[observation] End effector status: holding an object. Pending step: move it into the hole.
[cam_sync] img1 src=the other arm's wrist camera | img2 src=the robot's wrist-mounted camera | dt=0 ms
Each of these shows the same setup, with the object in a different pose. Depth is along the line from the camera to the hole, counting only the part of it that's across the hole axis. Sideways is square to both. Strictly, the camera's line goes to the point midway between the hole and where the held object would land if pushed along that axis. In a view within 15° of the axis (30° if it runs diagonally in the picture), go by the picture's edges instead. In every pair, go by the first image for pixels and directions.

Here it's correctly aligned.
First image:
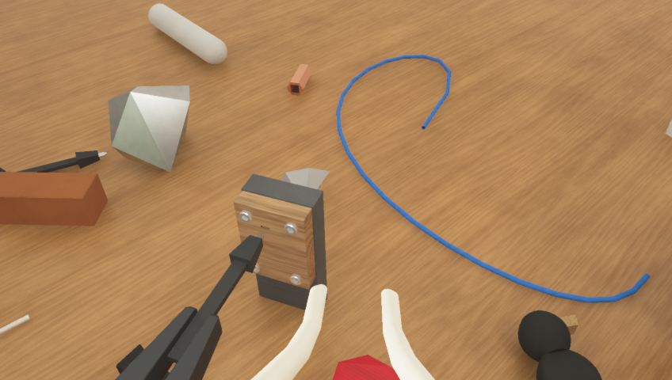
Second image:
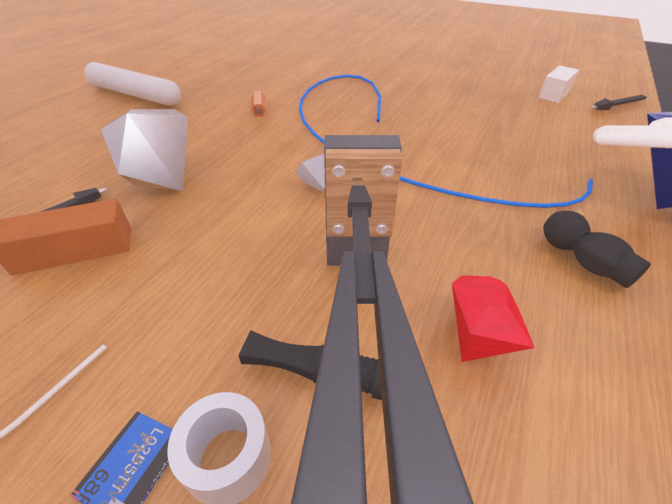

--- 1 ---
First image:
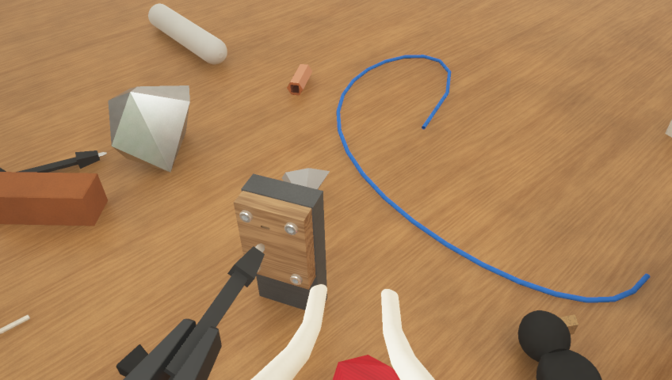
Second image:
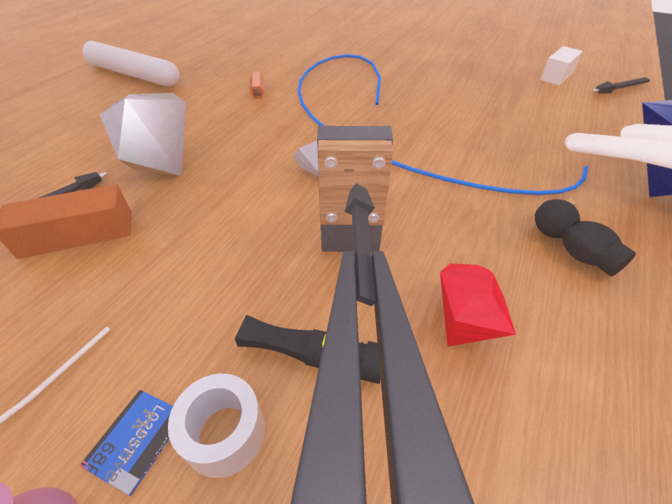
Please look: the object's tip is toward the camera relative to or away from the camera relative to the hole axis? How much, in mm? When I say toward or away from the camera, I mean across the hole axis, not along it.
toward, 1.6 mm
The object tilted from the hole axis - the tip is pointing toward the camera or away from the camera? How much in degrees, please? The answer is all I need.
away, 3°
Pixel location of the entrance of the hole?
(265, 227)
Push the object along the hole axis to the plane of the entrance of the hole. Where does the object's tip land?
(272, 229)
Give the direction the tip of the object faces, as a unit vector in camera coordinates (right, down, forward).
[0.35, -0.58, 0.74]
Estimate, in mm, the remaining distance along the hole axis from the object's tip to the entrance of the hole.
8.9 mm

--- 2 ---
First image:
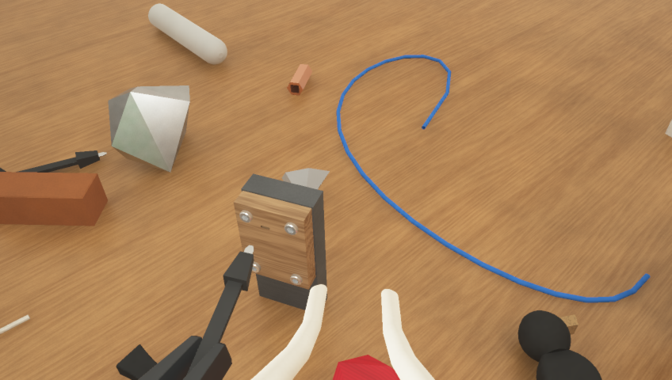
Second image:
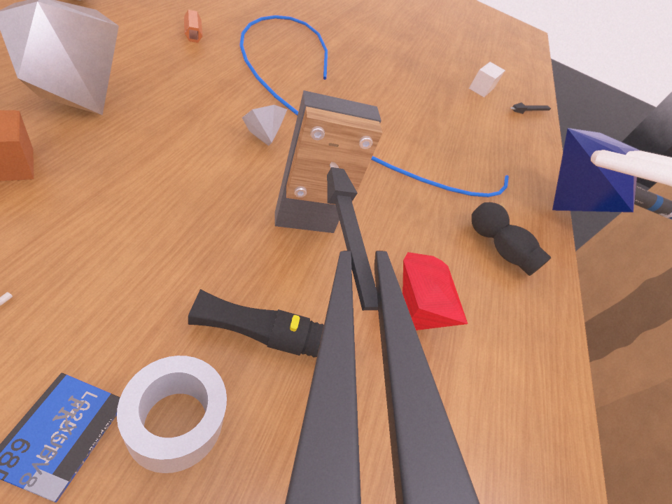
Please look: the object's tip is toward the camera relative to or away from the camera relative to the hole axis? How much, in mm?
away, 1.2 mm
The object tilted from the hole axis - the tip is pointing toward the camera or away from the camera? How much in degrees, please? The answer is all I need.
toward, 1°
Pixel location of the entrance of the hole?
(265, 227)
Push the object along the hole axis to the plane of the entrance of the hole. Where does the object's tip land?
(263, 228)
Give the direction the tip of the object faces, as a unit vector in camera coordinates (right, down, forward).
[0.23, -0.72, 0.66]
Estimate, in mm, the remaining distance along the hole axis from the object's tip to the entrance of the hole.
10.6 mm

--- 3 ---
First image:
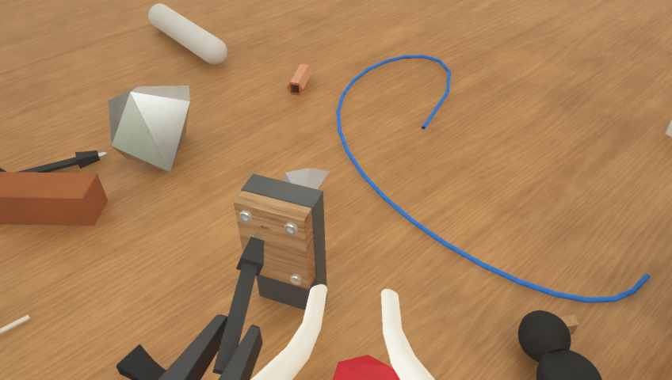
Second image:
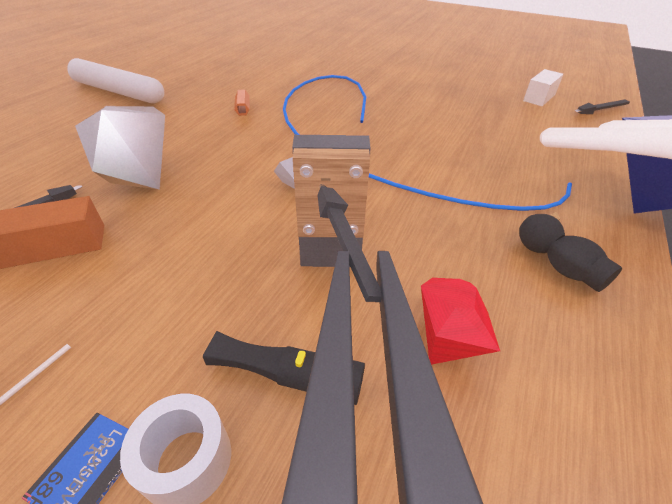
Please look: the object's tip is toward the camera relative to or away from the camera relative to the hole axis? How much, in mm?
away, 1.2 mm
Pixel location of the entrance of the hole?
(265, 227)
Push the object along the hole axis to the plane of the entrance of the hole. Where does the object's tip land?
(262, 227)
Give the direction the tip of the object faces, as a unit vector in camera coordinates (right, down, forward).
[0.08, -0.66, 0.75]
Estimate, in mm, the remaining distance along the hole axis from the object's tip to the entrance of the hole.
3.2 mm

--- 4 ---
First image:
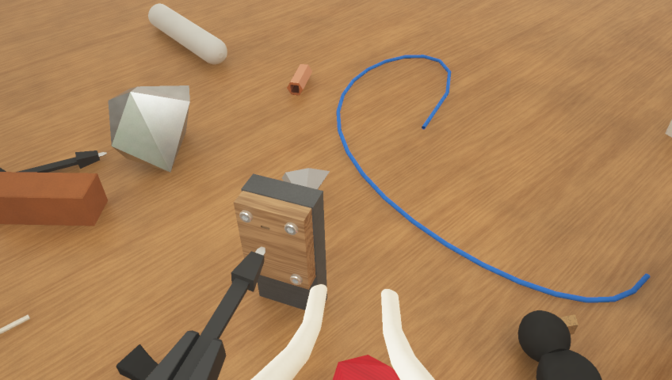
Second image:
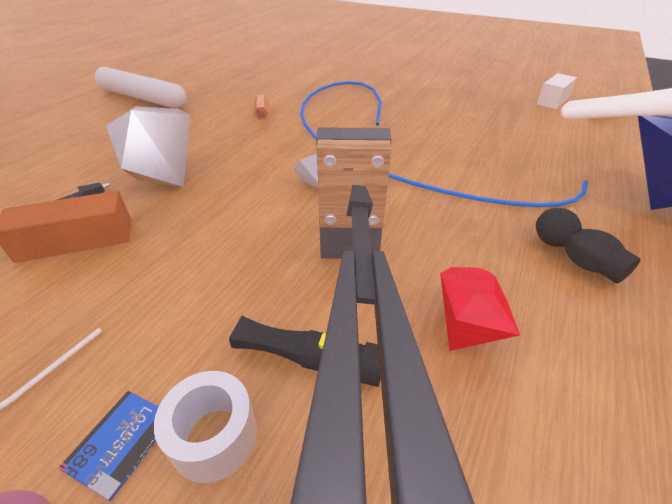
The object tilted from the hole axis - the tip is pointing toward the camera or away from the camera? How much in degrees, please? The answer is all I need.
toward, 1°
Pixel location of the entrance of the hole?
(265, 227)
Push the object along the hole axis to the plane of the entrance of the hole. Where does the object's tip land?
(274, 231)
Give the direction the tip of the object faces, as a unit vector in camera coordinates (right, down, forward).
[0.34, -0.65, 0.68]
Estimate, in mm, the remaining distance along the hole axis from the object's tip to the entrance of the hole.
9.8 mm
